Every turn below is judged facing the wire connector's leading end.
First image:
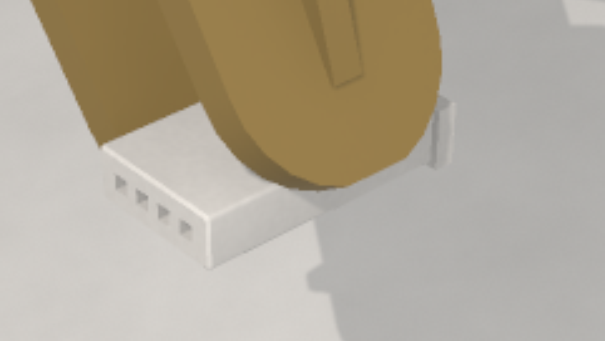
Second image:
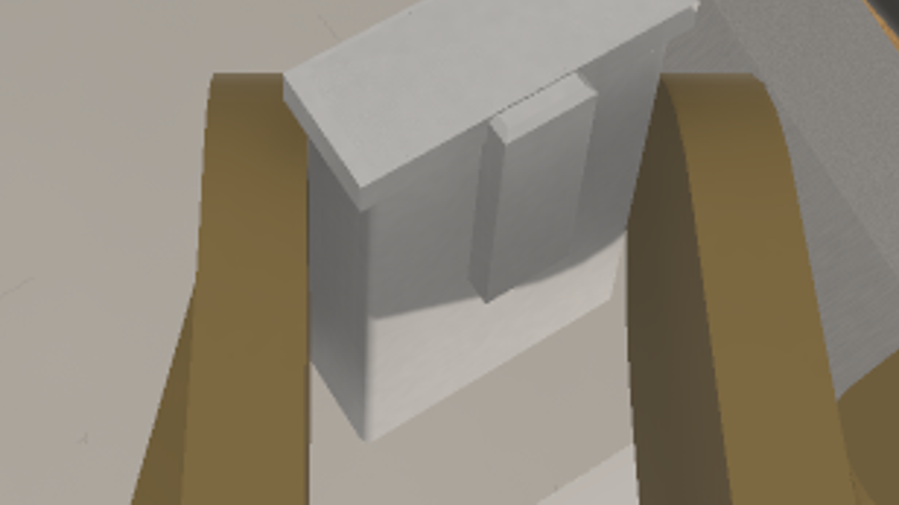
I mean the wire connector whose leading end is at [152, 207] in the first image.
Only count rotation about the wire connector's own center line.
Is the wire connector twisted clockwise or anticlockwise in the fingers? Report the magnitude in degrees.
31 degrees clockwise
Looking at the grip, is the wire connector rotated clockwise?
Yes
